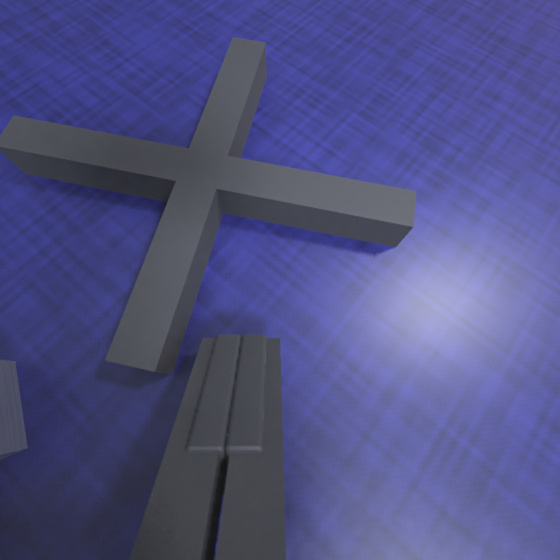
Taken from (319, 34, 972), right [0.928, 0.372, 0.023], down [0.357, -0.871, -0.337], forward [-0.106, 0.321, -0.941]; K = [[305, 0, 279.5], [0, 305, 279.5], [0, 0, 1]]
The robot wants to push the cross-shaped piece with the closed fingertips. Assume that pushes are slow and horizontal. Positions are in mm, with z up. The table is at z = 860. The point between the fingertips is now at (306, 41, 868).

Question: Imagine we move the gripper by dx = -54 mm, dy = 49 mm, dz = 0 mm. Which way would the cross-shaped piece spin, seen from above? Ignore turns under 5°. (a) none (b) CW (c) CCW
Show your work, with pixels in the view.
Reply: The push goes from (242, 354) to (169, 186).
In the view, it goes mostly up.
The center of mass is at (206, 182).
The push's line passes left of the center of mass.
Pushing up, left of the center of mass, turns it clockwise.
Answer: b

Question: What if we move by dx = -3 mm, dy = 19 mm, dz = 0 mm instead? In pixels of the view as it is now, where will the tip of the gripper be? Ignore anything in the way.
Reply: (257, 299)

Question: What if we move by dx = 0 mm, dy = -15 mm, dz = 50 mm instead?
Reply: (174, 413)
